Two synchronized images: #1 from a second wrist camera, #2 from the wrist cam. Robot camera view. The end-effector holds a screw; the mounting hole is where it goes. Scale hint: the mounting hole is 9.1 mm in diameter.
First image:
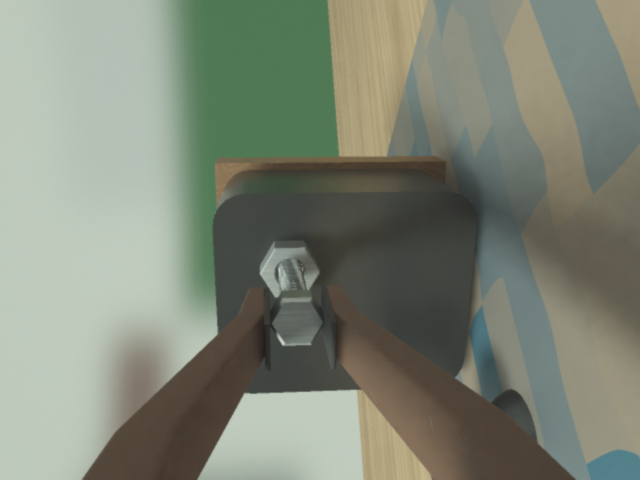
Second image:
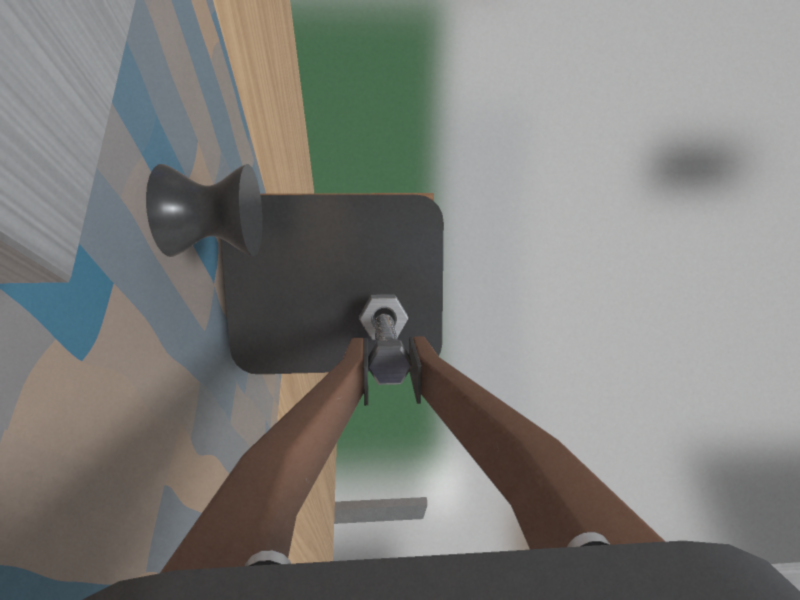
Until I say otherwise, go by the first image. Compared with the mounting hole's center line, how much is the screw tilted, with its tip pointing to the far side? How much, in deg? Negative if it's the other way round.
3

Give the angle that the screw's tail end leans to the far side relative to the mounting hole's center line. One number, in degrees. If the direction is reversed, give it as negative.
-3

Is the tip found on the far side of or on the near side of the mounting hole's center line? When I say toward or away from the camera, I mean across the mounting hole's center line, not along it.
Near side

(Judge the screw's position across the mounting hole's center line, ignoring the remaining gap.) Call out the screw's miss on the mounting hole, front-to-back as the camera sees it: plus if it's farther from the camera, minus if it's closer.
-2 mm
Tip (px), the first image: (290, 269)
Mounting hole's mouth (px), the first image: (290, 273)
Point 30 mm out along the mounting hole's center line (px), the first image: (294, 310)
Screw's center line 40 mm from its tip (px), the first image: (296, 313)
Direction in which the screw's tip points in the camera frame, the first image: [-0.07, -0.24, 0.97]
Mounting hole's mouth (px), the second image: (383, 319)
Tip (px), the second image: (384, 323)
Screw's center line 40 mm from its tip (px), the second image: (388, 358)
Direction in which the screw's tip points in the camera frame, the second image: [-0.07, -0.24, 0.97]
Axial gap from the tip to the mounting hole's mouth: 0 mm
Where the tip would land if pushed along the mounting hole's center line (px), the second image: (384, 323)
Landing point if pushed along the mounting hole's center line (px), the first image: (290, 268)

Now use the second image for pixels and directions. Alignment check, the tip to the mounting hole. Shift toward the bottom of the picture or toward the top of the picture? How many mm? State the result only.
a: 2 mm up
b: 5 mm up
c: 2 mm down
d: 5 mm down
a

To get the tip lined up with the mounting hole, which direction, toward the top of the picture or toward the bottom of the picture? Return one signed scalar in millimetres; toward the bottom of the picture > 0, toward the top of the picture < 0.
-2
